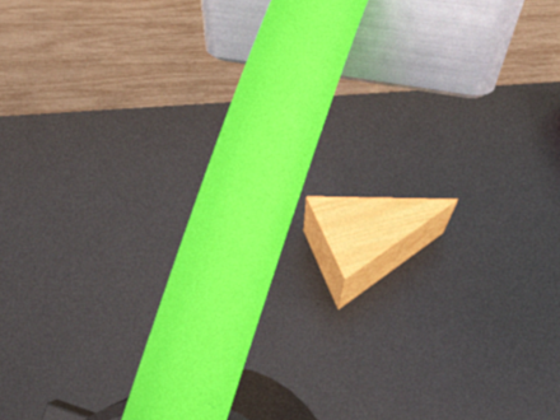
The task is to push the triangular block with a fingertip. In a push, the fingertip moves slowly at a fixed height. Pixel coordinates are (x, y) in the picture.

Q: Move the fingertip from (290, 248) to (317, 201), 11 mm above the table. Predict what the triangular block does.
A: It slides, and turns clockwise by about 25° (seen from above).
